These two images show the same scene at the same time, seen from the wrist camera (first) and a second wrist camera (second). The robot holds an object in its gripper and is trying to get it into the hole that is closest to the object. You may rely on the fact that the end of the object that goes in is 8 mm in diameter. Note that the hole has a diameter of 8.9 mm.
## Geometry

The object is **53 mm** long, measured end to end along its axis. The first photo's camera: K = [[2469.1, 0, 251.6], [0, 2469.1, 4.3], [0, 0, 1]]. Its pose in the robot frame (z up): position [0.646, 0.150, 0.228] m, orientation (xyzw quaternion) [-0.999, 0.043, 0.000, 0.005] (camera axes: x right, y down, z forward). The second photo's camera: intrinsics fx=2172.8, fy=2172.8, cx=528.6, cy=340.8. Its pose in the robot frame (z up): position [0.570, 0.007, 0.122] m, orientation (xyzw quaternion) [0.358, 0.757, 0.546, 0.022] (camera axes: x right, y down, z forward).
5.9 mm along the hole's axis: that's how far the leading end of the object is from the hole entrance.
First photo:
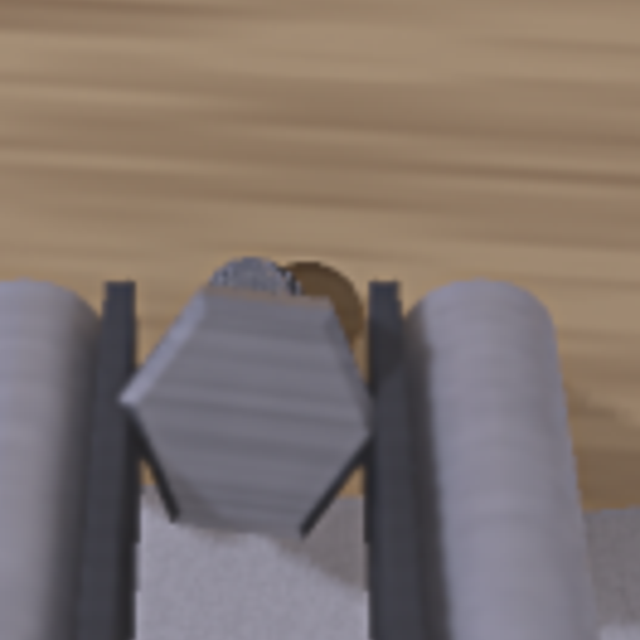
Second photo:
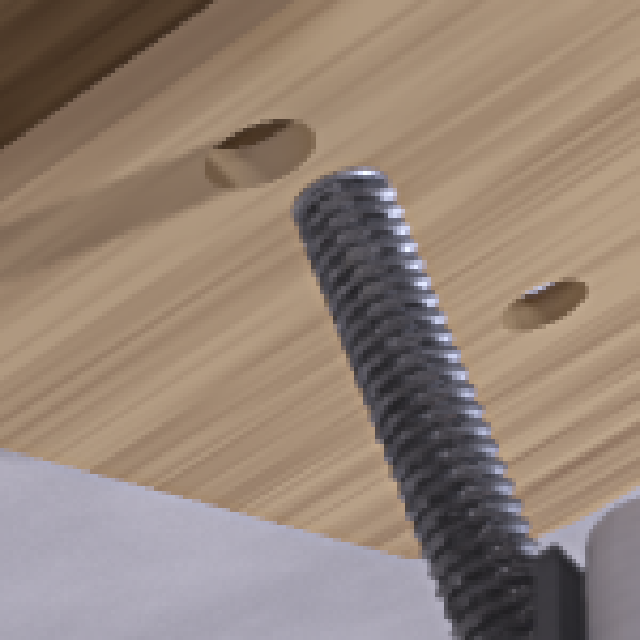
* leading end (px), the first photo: [252, 308]
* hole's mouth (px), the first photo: [306, 318]
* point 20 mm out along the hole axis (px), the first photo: [312, 352]
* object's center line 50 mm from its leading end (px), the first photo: [252, 411]
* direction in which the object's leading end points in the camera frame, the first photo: [0.00, 0.01, 1.00]
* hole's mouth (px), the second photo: [260, 155]
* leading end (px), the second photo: [339, 194]
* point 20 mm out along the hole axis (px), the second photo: [346, 380]
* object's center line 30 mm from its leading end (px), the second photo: [479, 550]
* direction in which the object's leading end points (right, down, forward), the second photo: [-0.36, -0.84, 0.40]
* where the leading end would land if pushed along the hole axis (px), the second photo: [314, 130]
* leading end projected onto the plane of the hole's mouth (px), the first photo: [252, 299]
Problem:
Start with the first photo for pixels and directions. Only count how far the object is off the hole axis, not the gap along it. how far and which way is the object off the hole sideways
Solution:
4.2 mm left
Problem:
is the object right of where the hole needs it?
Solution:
no
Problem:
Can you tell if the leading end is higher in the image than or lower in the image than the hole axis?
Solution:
higher
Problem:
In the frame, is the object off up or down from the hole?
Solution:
up
